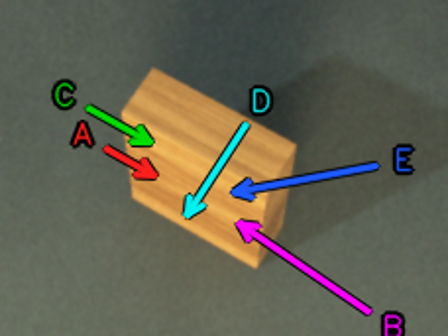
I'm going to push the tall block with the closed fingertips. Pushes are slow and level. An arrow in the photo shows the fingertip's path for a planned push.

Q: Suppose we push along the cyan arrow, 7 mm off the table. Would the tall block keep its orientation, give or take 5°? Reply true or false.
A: false
